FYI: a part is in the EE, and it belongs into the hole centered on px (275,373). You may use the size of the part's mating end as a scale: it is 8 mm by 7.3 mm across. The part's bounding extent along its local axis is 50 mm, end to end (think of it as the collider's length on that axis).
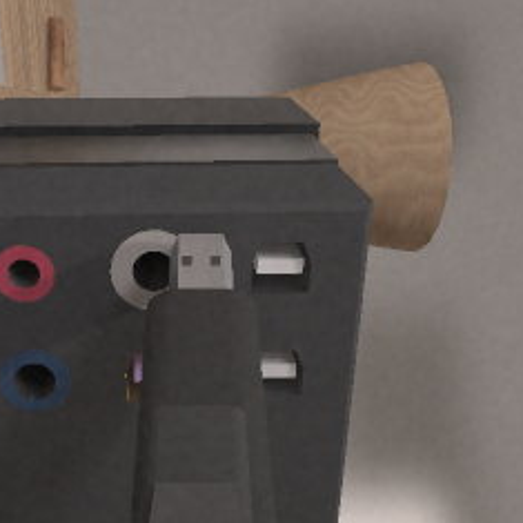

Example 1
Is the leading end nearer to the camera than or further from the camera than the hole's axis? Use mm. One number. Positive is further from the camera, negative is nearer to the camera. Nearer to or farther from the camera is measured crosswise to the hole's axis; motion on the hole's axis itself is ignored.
-22.1
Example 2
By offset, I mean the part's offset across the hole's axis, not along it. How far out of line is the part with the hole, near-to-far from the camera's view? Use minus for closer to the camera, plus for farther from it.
-22.1 mm
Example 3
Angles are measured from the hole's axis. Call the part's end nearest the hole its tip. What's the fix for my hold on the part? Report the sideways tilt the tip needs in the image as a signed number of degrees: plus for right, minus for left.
-8°
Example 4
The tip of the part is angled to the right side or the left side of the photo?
It is angled to the right side.
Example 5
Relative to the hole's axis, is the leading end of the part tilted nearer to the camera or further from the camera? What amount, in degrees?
17° nearer
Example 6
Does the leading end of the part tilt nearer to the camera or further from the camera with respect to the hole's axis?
Nearer
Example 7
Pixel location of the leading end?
(200, 254)
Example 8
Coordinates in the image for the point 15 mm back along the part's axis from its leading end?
(201, 335)
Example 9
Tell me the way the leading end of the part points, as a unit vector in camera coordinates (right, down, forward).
[0.00, -0.67, 0.75]
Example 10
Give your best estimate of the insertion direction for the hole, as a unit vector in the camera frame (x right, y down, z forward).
[-0.07, -0.40, 0.92]
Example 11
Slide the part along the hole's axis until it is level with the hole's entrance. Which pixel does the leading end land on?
(199, 250)
